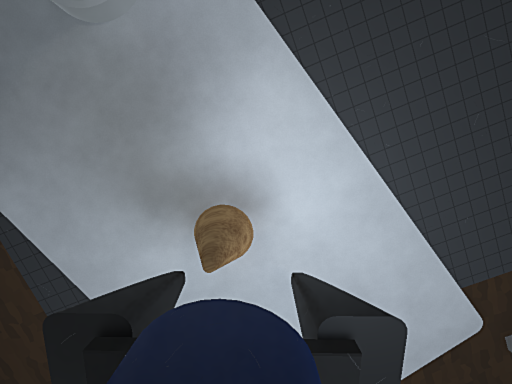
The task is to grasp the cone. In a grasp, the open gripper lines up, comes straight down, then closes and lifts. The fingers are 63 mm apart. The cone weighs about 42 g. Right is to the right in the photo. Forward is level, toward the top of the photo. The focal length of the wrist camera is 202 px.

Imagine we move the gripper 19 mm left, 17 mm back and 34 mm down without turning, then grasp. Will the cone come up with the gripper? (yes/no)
no

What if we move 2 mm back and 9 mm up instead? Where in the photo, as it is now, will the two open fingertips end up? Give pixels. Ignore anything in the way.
(179, 289) and (293, 290)

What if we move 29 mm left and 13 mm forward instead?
(133, 257) and (241, 258)
